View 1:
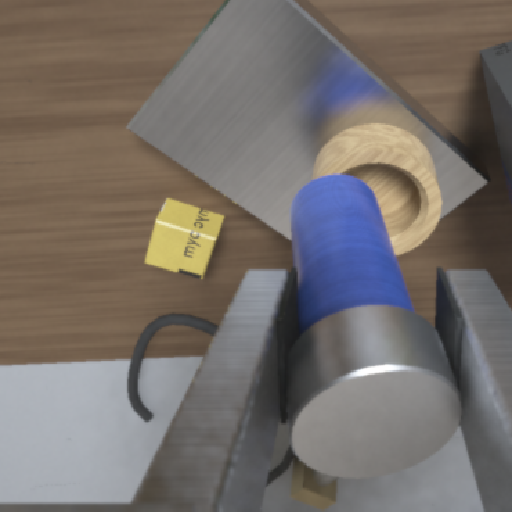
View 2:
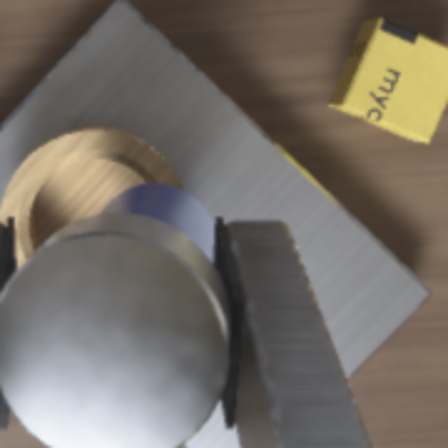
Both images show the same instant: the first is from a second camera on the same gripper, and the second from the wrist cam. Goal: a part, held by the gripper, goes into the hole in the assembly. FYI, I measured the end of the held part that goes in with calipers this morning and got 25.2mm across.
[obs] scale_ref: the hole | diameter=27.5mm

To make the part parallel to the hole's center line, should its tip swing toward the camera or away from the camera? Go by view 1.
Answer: toward
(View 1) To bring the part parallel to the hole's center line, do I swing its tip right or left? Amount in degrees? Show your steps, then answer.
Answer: Tip at (333, 208)
50 mm back along its center line: (361, 344)
If it were straight, that would be at (325, 352)
The difference has a component of 36.0 px right
At about 4.84 px/mm, that's 36.0 / 4.84 = 7.4 mm
Its rear end leans asin(7.4 / 50) = 9° that way, so its tip points left
Answer: 9 degrees right
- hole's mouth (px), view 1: (375, 208)
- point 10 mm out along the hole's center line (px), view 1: (376, 229)
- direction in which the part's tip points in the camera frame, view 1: [-0.15, -0.52, 0.84]
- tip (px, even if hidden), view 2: (155, 243)
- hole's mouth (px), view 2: (95, 226)
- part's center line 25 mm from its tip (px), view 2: (142, 272)
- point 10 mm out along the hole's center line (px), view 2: (94, 234)
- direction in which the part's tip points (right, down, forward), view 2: [0.15, -0.11, 0.98]
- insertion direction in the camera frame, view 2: [0.00, -0.08, 1.00]
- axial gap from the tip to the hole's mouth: 4.1 mm
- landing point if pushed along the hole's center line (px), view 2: (154, 240)
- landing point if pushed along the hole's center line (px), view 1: (334, 200)
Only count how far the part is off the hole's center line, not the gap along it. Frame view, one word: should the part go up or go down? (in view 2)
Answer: up
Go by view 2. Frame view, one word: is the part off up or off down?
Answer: down
